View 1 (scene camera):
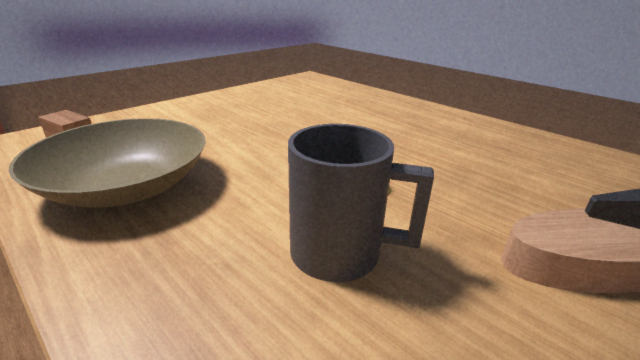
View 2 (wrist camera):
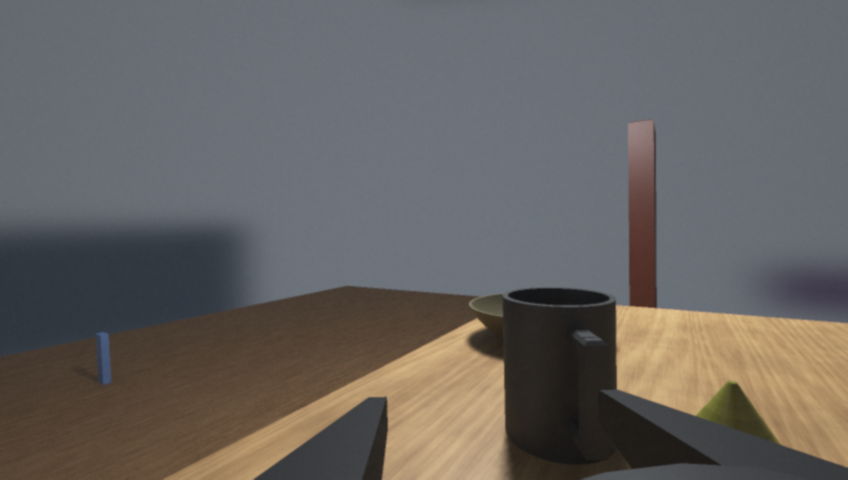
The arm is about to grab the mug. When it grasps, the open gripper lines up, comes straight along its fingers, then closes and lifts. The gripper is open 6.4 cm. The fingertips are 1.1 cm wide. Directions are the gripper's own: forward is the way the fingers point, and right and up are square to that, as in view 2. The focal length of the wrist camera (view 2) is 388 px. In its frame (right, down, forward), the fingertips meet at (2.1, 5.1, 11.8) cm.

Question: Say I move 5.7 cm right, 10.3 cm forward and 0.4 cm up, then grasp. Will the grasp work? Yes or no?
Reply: No
